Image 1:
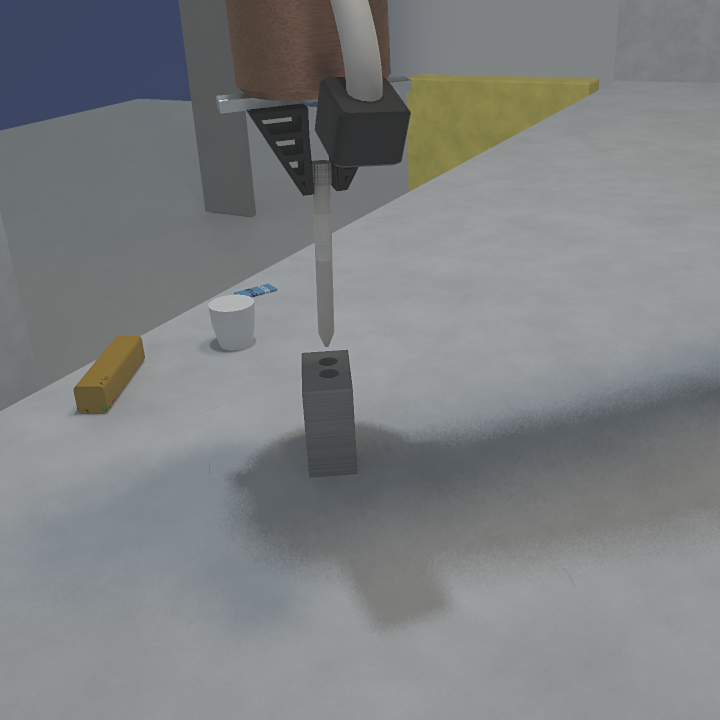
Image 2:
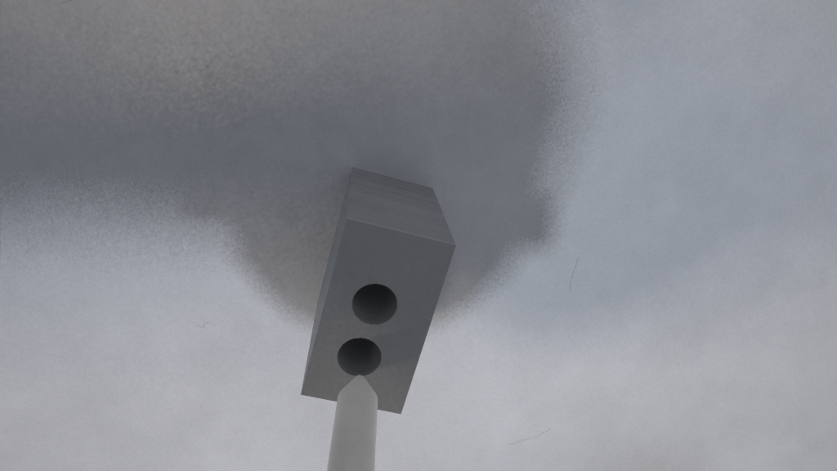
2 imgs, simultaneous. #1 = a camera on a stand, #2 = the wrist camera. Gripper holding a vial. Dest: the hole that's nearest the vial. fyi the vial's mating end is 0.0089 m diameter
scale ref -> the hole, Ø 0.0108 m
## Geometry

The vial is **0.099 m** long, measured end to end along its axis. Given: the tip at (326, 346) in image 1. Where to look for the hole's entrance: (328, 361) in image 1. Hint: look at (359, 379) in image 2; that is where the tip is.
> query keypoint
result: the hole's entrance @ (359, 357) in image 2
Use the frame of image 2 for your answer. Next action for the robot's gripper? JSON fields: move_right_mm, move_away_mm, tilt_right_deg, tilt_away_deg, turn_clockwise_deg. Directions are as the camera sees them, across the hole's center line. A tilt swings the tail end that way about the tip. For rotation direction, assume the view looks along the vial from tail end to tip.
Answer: {"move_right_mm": -0.2, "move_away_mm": -0.3, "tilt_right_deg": 3, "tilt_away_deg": -2, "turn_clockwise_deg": 0}
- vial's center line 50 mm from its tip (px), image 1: (323, 256)
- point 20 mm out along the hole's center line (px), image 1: (325, 328)
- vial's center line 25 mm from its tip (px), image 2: (352, 455)
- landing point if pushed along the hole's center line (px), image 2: (360, 358)
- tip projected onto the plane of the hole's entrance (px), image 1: (327, 361)
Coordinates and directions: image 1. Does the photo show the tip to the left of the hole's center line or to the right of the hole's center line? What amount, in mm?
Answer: left, 0.2 mm
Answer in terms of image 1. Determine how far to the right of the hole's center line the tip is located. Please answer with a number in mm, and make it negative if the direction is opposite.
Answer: -0.2
